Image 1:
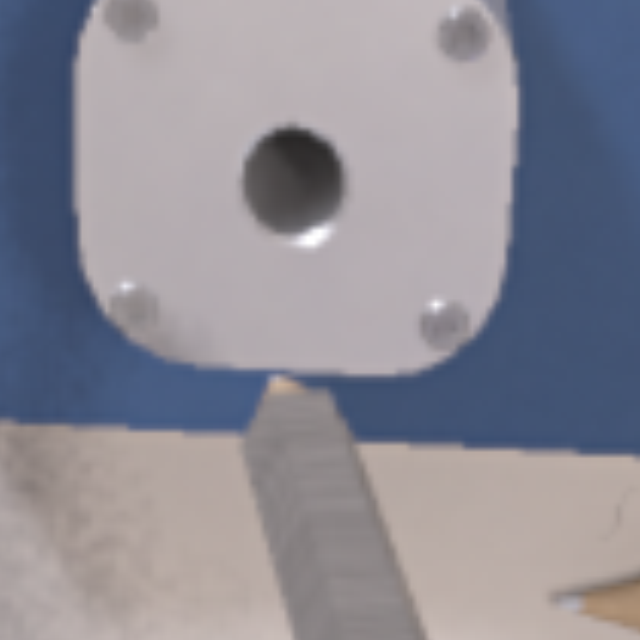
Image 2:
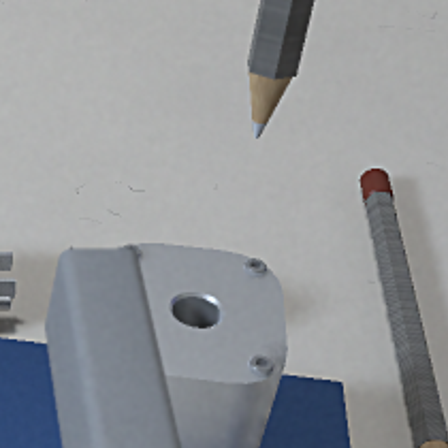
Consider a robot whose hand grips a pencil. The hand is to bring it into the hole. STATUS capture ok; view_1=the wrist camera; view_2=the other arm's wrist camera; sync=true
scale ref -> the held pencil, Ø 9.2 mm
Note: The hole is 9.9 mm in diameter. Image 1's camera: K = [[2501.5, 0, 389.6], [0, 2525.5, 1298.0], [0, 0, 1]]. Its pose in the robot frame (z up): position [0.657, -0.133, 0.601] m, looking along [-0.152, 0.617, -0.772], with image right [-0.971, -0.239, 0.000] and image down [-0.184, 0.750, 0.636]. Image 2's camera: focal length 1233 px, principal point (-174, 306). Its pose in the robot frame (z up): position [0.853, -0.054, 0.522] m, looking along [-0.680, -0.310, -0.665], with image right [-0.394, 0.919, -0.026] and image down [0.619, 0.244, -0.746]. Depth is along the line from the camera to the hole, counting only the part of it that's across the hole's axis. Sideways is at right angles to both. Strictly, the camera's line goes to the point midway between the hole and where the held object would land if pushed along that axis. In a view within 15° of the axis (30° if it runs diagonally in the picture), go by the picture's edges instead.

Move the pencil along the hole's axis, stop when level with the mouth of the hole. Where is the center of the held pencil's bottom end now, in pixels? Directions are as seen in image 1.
(293, 221)
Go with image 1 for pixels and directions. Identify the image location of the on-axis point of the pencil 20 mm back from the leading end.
(308, 476)
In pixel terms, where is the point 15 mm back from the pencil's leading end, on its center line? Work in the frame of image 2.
(273, 59)
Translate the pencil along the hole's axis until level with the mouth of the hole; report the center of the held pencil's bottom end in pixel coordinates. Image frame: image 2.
(213, 311)
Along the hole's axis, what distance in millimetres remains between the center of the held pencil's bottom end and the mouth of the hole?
43.0 mm
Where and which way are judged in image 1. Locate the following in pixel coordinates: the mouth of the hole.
(293, 184)
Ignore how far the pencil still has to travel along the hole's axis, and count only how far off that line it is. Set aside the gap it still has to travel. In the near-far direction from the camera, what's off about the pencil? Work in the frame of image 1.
It's too far from the camera.
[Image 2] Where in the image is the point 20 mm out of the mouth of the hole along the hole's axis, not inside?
(214, 233)
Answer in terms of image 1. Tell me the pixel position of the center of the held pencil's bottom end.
(277, 381)
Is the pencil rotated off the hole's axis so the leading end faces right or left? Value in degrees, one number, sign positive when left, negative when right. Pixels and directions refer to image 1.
9
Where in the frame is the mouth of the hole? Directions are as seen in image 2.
(197, 309)
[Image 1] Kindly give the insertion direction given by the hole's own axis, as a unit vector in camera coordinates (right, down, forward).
[0.00, -0.64, 0.77]
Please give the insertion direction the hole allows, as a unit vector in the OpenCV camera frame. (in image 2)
[0.03, 0.75, 0.66]
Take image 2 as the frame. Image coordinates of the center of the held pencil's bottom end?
(256, 137)
